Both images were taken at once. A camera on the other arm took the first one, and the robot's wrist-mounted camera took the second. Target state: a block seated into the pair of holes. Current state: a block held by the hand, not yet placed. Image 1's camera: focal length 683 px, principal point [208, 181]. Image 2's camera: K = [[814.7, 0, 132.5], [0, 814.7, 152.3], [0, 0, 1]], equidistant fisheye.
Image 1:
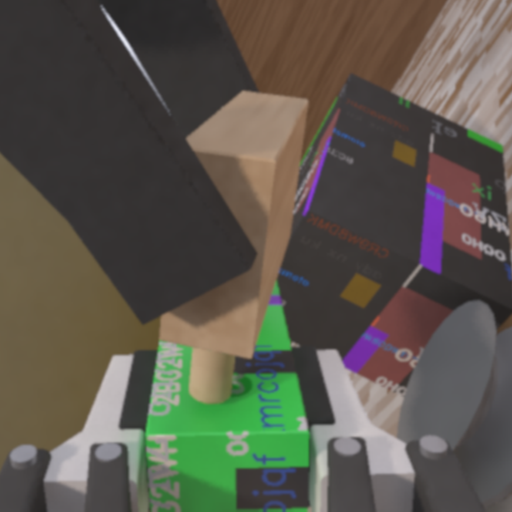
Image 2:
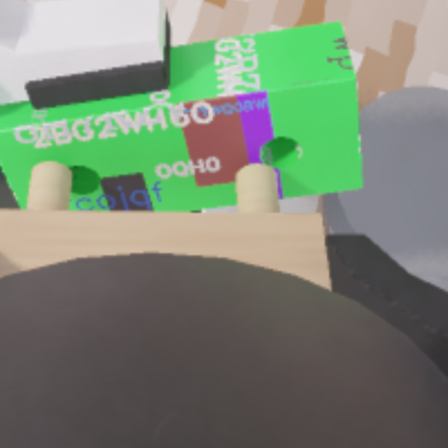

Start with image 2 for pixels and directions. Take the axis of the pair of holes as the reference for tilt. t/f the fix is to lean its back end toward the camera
true
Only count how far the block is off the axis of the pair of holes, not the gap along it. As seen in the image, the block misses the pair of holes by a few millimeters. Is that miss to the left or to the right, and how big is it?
To the left, 4.8 mm
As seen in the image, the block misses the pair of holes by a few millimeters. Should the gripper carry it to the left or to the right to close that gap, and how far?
To the right, 4.8 mm
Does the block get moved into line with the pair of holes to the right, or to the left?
right
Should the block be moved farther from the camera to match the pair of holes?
No
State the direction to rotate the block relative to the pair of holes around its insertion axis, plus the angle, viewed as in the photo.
counterclockwise, 12°
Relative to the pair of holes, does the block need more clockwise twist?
No.
